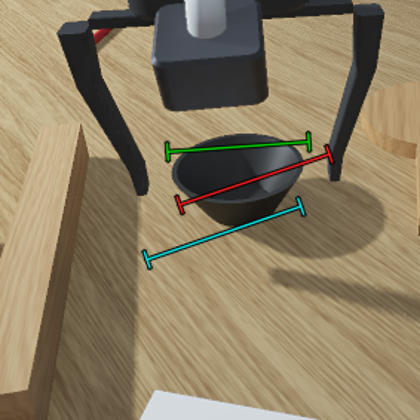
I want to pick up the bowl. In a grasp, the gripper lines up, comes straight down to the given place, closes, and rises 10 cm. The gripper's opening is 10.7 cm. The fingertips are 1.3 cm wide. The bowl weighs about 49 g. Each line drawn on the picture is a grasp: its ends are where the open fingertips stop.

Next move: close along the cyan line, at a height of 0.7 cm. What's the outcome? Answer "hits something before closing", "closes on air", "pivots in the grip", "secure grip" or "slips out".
hits something before closing
